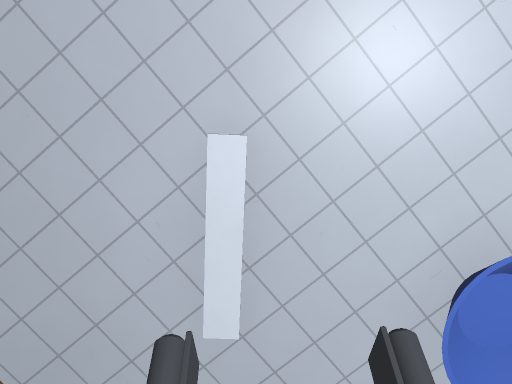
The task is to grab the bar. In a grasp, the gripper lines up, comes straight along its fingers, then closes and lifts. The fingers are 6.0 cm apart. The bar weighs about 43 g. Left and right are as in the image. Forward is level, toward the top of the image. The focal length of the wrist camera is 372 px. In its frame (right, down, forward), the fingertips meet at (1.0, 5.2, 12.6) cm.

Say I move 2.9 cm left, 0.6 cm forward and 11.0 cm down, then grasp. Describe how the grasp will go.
It's held firmly, and lifts cleanly.

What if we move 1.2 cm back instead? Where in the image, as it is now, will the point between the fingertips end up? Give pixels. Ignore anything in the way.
(284, 376)
